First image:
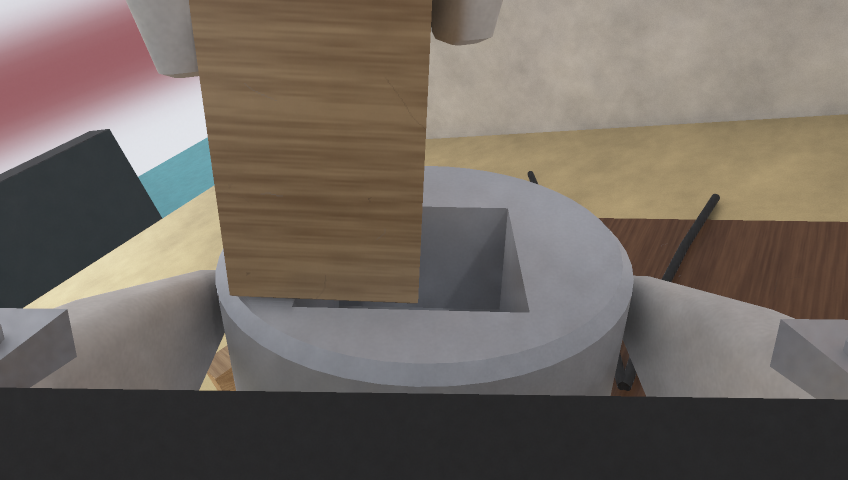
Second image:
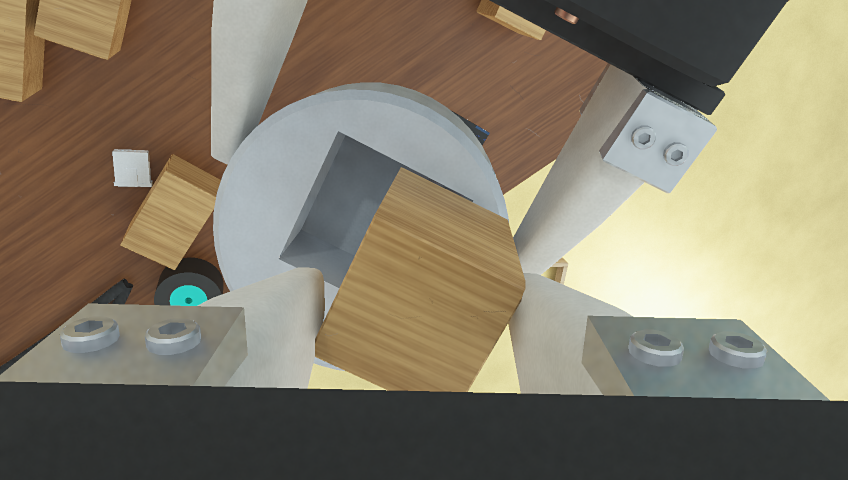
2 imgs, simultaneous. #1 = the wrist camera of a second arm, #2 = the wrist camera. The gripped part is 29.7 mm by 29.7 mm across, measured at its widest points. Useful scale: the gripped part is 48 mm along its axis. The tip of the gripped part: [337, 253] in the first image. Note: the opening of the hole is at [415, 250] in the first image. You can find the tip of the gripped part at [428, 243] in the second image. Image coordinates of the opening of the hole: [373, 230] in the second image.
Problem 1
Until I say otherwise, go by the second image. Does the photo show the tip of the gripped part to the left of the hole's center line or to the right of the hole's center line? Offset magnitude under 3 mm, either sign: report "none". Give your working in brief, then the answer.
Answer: Tip at [428, 243], hole at [373, 230]
Gap along the axis ≈ 1.1 mm
Pushed straight in, it lands at [428, 242]
Its miss has a component of 56.2 px to the right
Scale that way ≈ 3.89 px/mm
Offset = 56.2 / 3.89 = 14.4 mm
Final answer: Right
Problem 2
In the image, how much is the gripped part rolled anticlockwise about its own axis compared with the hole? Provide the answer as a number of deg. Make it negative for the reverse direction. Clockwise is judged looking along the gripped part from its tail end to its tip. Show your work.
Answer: Across its tip, its midline runs from [376, 218] to [480, 268]
Matched to the hole, that would run from [376, 217] to [479, 269]
So it's rolled about 1° anticlockwise
Final answer: 1
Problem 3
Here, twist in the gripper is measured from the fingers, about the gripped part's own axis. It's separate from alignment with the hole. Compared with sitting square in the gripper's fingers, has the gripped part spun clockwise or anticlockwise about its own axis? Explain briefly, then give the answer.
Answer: Across its tip, its midline runs from [376, 218] to [480, 268]
Square in the fingers, that would run from [371, 241] to [486, 246]
So it's rolled about 24° clockwise
Final answer: Clockwise
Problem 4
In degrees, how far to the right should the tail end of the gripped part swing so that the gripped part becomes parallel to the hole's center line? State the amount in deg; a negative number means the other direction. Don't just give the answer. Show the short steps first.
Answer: Tip at [428, 243]
30 mm back along its center line: [421, 286]
If it were straight, that would be at [425, 289]
The difference has a component of 4.9 px to the left
At about 4.8 px/mm, that's 4.9 / 4.8 = 1.0 mm
Its tail end leans asin(1.0 / 30) = 2° that way, so its tip points to the right
Final answer: 2
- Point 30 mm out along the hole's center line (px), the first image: [415, 89]
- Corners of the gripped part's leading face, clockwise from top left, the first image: [273, 213], [420, 219], [417, 305], [230, 297]
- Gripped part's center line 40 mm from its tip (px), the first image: [329, 19]
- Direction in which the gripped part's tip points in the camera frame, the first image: [-0.04, 0.87, 0.49]
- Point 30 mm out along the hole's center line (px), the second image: [358, 272]
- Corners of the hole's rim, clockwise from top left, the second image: [338, 130], [473, 200], [406, 320], [278, 259]
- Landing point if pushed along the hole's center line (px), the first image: [337, 258]
